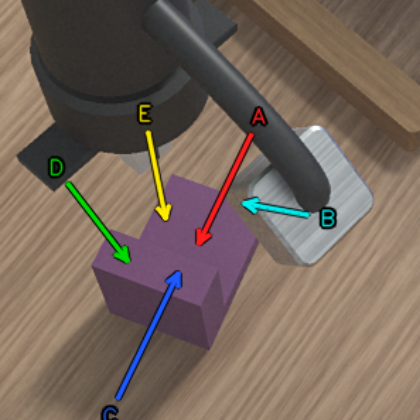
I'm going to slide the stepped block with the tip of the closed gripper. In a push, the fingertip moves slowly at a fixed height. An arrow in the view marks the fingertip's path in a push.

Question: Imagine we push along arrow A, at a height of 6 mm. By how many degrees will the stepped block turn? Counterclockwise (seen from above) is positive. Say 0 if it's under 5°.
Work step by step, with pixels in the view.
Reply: The push goes from (251, 134) to (199, 243).
In the view, it goes mostly down.
The center of mass is at (176, 272). Projected to the push's height, it's at (178, 284).
The push's line passes through the center of mass.
Pushing down, through the center of mass, slides it with almost no turn.
Answer: 0
